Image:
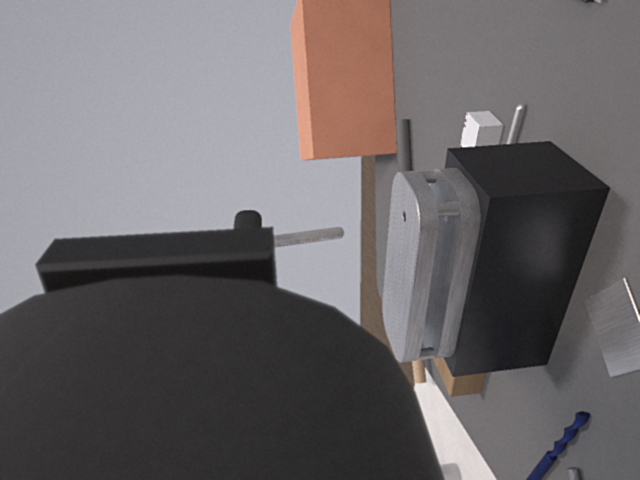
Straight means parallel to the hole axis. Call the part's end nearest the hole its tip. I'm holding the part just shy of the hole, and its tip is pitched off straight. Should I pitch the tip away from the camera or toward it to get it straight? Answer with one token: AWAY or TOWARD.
TOWARD

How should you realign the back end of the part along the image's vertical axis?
Tilt it up

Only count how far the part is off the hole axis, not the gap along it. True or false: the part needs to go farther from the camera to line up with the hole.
True

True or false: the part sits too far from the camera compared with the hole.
False

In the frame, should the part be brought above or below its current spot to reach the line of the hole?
Above

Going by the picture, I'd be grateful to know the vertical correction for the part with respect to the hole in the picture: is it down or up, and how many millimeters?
Up, 4 mm

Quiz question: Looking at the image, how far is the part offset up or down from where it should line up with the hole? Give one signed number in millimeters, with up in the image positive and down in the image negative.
-4 mm
